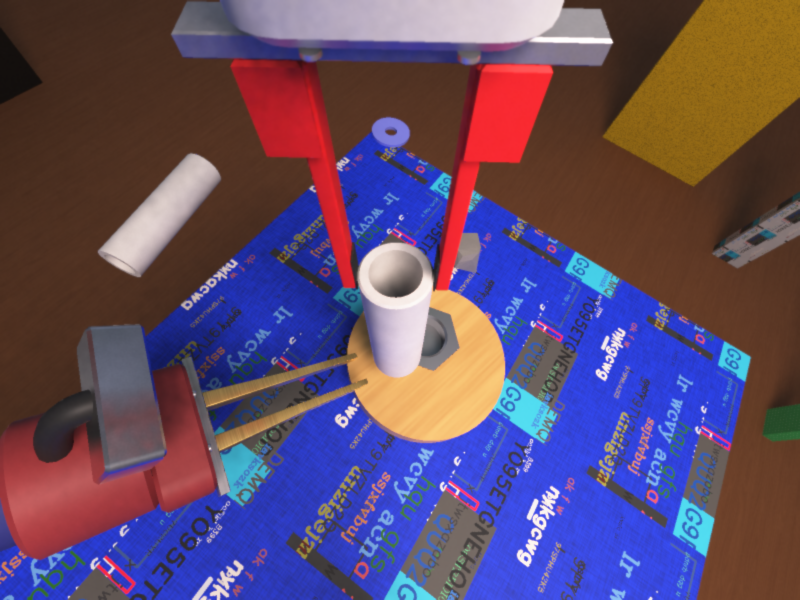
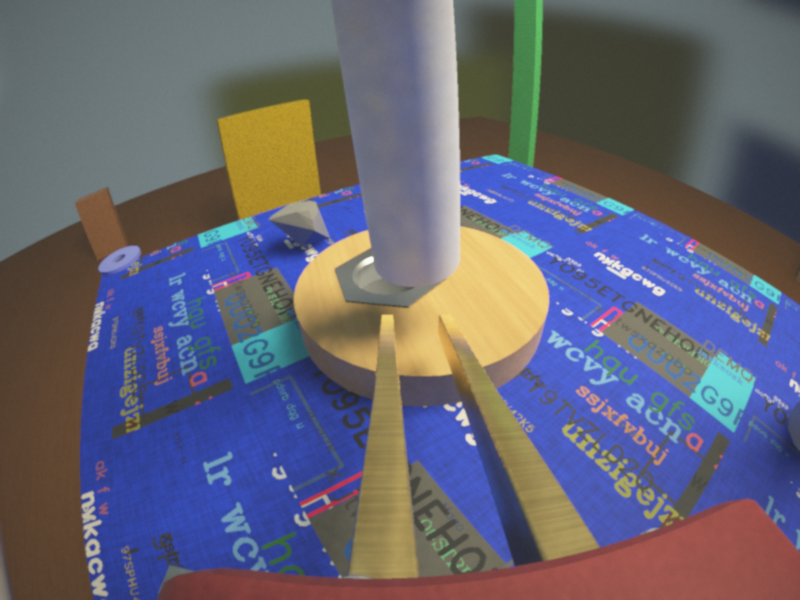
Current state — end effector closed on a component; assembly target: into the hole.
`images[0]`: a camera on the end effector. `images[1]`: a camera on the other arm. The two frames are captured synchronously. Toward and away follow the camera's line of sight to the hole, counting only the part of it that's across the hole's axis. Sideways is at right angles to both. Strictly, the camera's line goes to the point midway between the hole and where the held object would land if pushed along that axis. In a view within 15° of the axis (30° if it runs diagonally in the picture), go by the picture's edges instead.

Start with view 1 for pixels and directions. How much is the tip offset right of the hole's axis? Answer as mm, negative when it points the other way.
-15.0
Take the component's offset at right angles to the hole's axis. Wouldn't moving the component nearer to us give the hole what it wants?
No
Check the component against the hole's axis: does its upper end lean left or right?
Left
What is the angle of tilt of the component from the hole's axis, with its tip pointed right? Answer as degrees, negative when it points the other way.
7
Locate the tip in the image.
(397, 354)
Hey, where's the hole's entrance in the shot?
(425, 335)
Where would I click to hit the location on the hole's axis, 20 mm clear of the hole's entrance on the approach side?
(429, 327)
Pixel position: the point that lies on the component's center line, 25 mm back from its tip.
(396, 343)
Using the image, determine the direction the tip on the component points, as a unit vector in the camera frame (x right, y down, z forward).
[0.00, 0.43, 0.90]
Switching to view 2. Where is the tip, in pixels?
(416, 258)
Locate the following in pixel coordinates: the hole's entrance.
(388, 272)
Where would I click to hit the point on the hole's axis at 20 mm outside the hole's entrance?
(386, 242)
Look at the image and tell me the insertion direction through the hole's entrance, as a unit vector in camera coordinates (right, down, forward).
[0.04, 0.79, 0.61]
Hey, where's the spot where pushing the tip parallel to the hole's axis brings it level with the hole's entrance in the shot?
(417, 314)
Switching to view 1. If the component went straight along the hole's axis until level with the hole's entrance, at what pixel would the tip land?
(392, 364)
